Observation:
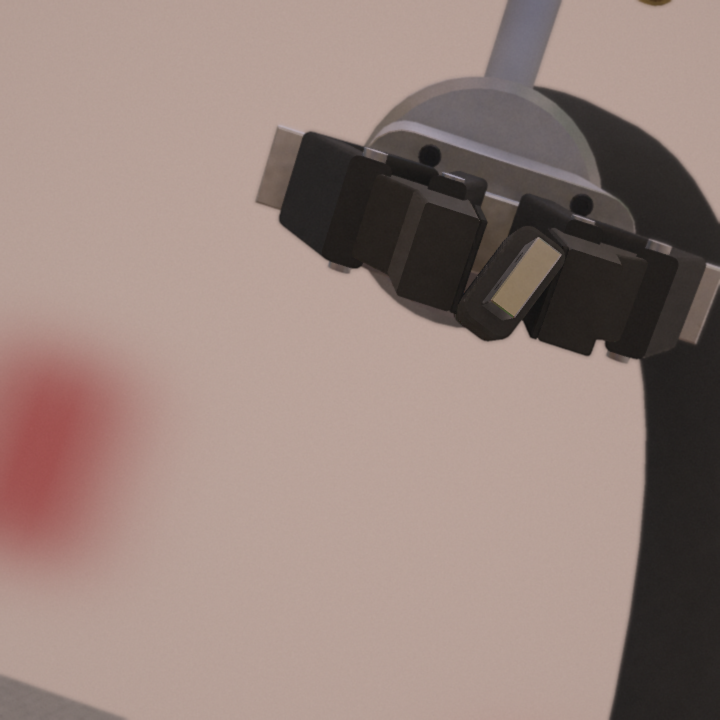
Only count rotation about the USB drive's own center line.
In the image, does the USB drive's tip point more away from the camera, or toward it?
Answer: toward
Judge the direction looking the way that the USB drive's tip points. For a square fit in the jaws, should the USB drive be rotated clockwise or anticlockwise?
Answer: clockwise
